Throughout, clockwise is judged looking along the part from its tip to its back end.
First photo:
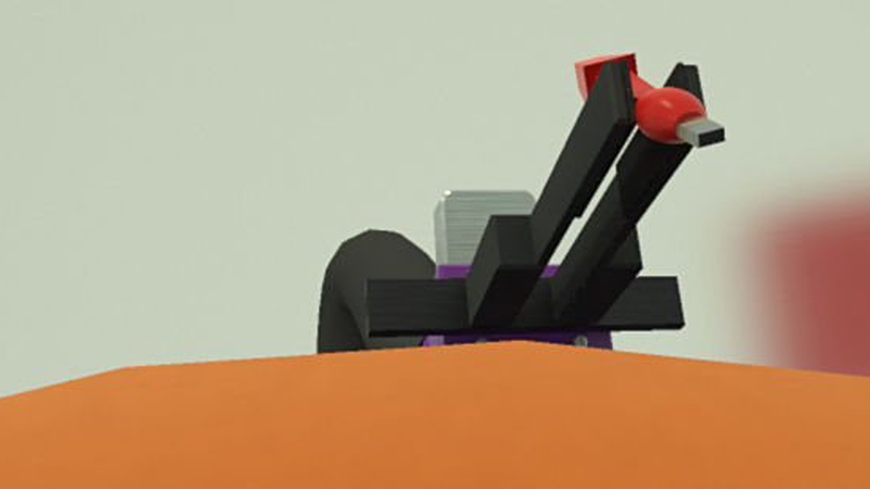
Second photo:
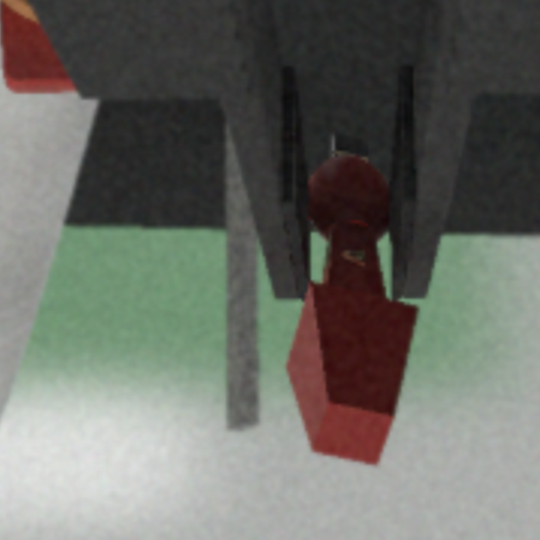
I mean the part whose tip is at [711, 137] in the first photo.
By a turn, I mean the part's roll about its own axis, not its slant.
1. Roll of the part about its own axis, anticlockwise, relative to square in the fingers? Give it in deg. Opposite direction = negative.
16
